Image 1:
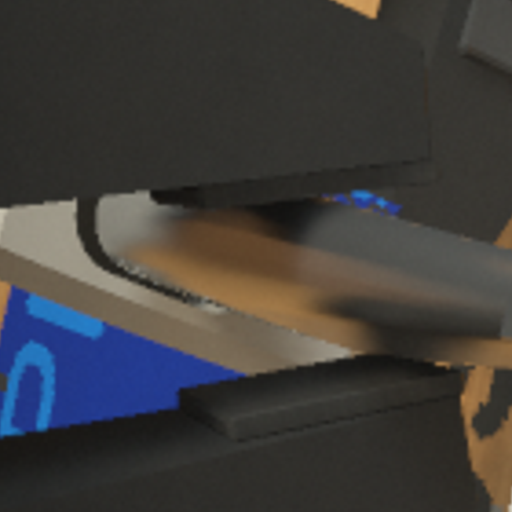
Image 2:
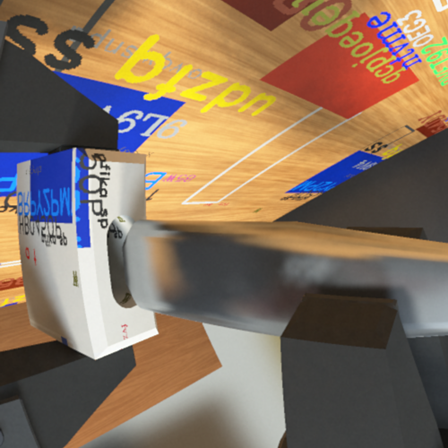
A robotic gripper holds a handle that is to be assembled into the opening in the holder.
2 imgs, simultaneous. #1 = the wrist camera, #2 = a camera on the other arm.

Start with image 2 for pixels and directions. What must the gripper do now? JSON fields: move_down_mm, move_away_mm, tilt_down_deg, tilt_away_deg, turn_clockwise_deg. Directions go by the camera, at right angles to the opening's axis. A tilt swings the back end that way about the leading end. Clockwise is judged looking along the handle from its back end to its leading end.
{"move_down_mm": 0.0, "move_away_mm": 0.0, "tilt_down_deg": 0, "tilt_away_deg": 0, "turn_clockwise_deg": 0}
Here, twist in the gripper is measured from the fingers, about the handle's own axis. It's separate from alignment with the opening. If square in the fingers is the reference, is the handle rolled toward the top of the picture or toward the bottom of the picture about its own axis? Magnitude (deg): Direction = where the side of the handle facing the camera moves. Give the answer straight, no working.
25° up
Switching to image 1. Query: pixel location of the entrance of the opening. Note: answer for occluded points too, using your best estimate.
[171, 237]
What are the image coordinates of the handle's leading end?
[176, 239]
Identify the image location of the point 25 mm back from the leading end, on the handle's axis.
[261, 258]
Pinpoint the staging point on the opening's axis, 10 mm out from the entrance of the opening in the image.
[200, 244]
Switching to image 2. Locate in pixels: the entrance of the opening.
[125, 262]
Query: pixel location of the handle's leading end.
[132, 263]
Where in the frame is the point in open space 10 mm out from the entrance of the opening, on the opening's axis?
[157, 266]
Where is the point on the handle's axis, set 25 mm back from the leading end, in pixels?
[229, 275]
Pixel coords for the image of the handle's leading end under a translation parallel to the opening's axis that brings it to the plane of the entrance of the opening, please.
[126, 262]
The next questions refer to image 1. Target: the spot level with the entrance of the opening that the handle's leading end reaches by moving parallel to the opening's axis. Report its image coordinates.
[170, 238]
